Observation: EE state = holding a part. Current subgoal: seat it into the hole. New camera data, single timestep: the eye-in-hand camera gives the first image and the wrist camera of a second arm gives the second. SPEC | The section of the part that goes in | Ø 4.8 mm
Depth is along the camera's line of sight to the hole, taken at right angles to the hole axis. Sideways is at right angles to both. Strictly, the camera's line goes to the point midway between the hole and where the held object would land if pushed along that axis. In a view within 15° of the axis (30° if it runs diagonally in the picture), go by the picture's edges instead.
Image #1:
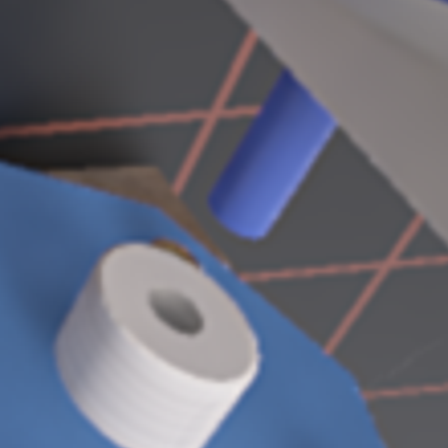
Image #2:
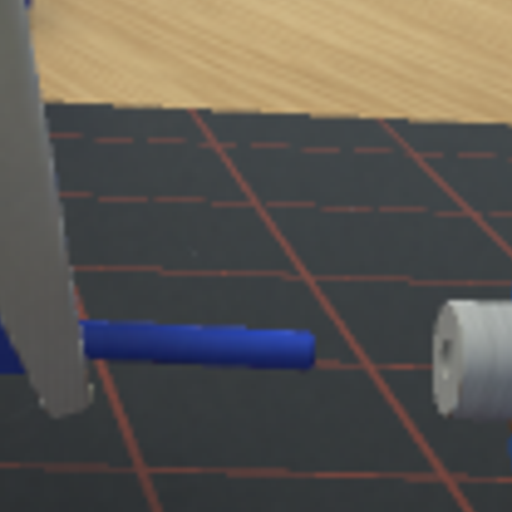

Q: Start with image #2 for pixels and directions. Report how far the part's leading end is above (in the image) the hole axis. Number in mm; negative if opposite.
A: 0.0
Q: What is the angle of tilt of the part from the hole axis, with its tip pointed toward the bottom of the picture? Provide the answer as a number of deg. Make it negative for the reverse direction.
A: 0
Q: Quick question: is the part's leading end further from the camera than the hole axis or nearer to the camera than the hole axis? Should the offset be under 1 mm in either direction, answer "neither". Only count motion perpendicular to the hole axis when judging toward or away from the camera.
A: neither
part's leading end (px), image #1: (234, 216)
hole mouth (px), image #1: (175, 309)
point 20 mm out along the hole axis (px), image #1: (246, 197)
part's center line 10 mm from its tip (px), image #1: (273, 153)
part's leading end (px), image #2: (313, 351)
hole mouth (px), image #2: (446, 358)
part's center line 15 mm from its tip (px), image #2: (193, 345)
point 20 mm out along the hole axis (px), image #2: (288, 350)
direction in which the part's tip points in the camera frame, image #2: [0.99, 0.06, 0.09]
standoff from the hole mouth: 16.9 mm
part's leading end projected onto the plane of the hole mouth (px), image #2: (446, 358)
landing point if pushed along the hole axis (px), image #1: (175, 310)
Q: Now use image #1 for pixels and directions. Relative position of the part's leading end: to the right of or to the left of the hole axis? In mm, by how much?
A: 0.0 mm
